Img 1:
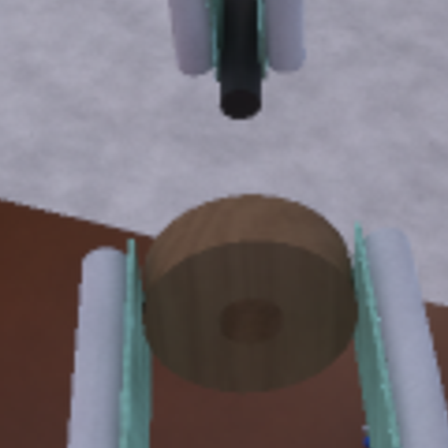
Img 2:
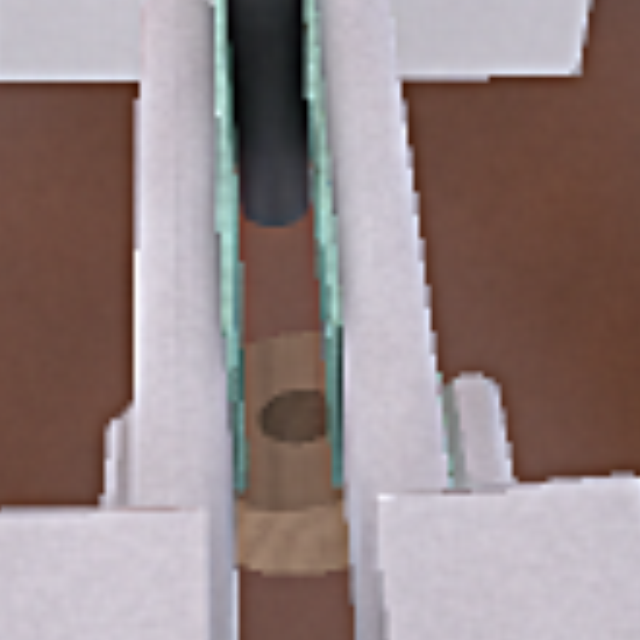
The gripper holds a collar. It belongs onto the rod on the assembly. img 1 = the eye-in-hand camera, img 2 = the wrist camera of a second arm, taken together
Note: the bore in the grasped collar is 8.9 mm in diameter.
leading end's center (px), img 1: [247, 273]
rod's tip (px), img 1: [240, 104]
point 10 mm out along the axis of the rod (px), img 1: [239, 150]
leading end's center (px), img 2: [299, 416]
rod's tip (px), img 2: [275, 202]
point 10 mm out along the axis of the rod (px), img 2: [279, 276]
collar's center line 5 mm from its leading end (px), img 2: [304, 449]
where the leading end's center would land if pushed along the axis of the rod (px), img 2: [289, 194]
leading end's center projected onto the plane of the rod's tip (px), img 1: [249, 109]

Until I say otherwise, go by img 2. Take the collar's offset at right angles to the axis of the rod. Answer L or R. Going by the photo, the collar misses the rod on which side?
R

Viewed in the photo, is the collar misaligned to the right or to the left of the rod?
Right

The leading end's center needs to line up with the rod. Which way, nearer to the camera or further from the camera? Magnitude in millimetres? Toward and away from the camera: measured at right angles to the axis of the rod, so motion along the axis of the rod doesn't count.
nearer, 1.1 mm

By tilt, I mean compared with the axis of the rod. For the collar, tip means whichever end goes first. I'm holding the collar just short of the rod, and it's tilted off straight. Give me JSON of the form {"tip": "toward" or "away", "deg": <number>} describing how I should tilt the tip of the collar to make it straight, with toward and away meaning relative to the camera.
{"tip": "toward", "deg": 9}

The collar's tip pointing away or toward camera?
away

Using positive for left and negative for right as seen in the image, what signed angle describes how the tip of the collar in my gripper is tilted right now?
4°

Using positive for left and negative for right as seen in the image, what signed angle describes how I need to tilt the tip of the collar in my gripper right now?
-4°

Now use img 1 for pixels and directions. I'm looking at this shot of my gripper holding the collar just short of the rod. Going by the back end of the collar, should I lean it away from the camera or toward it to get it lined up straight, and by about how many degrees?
Away from the camera, 9°

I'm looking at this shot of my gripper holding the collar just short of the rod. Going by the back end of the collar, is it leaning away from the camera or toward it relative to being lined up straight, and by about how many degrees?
Toward the camera, 9°
